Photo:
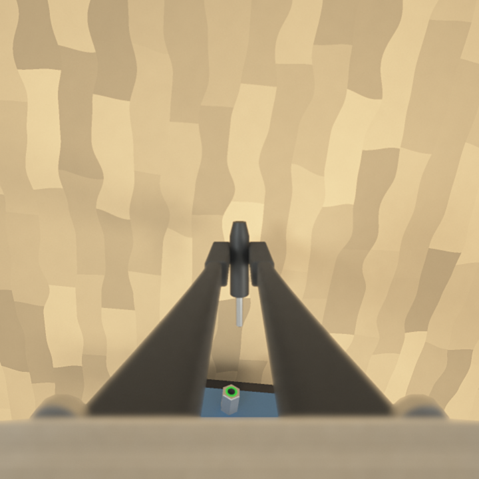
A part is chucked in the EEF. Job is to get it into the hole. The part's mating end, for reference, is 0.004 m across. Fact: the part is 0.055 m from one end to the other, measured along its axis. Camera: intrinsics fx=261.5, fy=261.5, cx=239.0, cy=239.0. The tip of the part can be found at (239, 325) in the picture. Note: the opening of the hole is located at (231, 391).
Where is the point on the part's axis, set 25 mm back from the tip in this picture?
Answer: (239, 280)
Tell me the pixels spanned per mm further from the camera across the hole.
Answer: 1.5
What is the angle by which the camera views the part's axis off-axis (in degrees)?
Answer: 58
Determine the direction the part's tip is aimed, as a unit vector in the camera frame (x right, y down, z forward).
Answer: [0.00, 0.97, 0.23]
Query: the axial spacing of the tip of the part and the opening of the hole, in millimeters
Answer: 43.6
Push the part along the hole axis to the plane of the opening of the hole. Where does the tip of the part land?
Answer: (229, 391)
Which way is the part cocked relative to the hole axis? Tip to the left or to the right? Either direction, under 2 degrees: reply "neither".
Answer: right
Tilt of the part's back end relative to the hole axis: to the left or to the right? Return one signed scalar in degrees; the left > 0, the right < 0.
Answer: +8
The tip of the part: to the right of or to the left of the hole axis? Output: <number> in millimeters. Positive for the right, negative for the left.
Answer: -1.0
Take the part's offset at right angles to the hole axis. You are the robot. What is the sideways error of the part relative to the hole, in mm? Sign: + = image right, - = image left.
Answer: -1.0 mm
